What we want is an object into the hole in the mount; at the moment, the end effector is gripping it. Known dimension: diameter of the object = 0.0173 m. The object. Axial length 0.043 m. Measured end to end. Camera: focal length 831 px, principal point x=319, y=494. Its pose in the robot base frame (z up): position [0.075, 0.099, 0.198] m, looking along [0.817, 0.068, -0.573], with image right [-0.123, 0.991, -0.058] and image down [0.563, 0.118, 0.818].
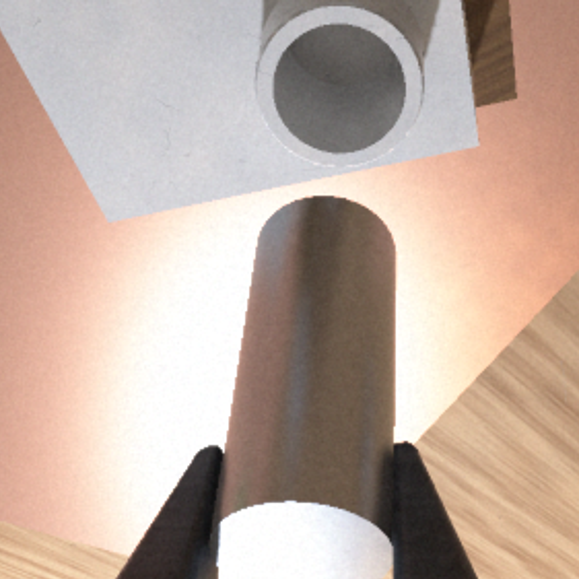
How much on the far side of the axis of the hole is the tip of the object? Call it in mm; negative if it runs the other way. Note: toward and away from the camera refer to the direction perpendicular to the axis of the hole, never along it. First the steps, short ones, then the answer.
Leading end at x=325, y=256, hole at x=338, y=92
Gap along the axis ≈ 39.6 mm
Pushed straight in, it lands at x=340, y=83
Its miss has a component of 8.8 px nearer to the camera
Scale that way ≈ 6.46 px/mm
Offset = 8.8 / 6.46 = 1.4 mm
So: -1.4

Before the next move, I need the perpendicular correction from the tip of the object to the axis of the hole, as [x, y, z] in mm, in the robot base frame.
[1.4, 0.0, 0.0]

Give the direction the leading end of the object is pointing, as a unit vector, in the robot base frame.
[0.00, 0.00, -1.00]

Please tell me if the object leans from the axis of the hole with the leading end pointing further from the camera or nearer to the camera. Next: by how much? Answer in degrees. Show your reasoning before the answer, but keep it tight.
If it were straight, the object would be seen about 39° from end-on
It's seen about 39° from end-on
Its tail end leans 39 - 39 = 0°
So: 0°

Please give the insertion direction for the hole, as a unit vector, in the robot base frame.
[0.00, 0.00, -1.00]

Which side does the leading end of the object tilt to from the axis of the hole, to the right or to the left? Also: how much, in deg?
0°

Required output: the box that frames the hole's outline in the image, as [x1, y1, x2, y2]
[272, 24, 405, 153]

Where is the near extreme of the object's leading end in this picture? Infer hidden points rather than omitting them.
x=330, y=195

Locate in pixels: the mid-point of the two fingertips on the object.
x=309, y=460

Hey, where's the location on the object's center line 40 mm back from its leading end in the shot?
x=303, y=531

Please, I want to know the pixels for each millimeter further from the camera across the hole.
6.4

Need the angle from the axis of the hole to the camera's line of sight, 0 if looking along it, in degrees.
29°

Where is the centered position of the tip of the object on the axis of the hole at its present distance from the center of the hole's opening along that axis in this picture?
x=324, y=265
